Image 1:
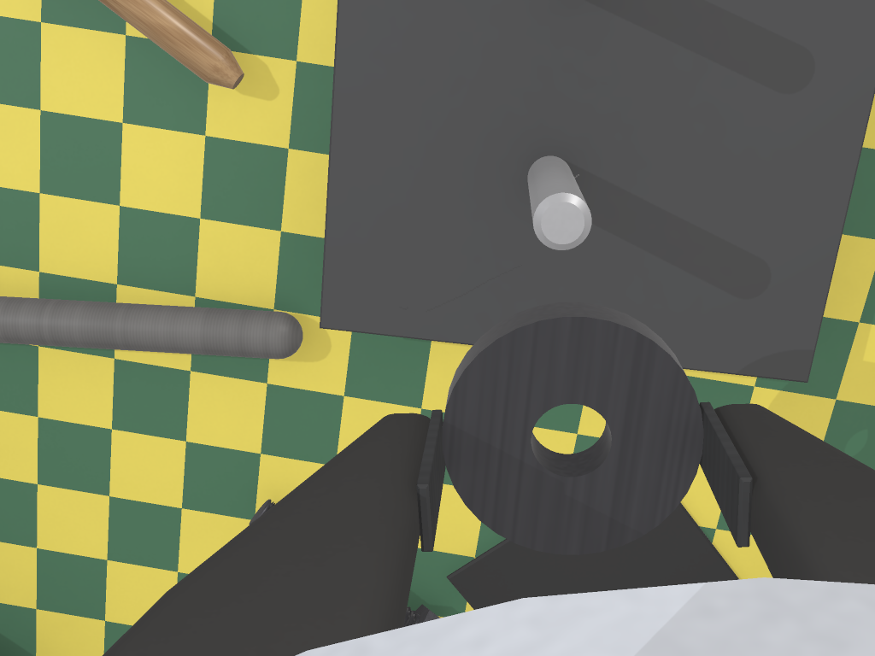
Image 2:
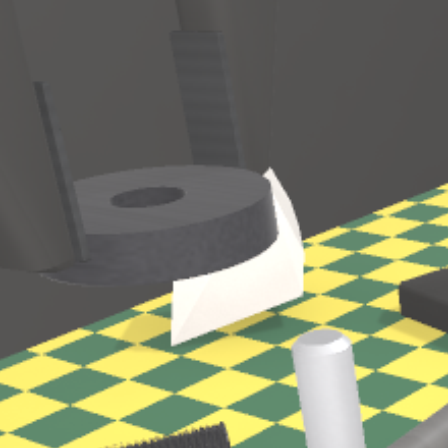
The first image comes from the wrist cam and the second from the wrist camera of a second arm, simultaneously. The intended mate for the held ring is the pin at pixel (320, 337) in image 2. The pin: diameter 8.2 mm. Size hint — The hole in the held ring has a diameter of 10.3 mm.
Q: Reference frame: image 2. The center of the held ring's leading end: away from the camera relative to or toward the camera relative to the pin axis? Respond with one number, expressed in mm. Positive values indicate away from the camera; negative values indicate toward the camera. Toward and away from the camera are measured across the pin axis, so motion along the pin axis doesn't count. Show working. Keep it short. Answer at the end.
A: Leading end at (157, 246), pin at (320, 337)
Gap along the axis ≈ 10.6 mm
Pushed straight on, it lands at (172, 317)
Its miss has a component of 38.9 px away from the camera
Scale that way ≈ 2.47 px/mm
Offset = 38.9 / 2.47 = 15.7 mm
=> 15.7
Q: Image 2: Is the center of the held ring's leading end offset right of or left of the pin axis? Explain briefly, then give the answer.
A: Leading end at (157, 246), pin at (320, 337)
Gap along the axis ≈ 10.6 mm
Pushed straight on, it lands at (172, 317)
Its miss has a component of 141.8 px left
Scale that way ≈ 7.28 px/mm
Offset = 141.8 / 7.28 = 19.5 mm
=> Left
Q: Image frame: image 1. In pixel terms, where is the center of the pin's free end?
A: (562, 223)
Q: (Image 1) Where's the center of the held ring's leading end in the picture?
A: (567, 419)
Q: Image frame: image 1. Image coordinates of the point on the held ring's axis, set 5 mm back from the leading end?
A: (570, 434)
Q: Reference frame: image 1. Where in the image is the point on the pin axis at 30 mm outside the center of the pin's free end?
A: (577, 275)
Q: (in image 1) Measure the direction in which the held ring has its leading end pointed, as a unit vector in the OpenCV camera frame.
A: [0.07, -0.30, 0.95]
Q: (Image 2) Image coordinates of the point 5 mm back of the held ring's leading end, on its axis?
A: (150, 211)
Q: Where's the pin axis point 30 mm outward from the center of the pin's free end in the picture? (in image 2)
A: (287, 115)
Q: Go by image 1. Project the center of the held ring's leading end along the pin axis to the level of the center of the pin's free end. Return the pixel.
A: (563, 391)
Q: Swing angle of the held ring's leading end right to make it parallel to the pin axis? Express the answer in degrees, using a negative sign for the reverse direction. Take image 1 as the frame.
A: 0
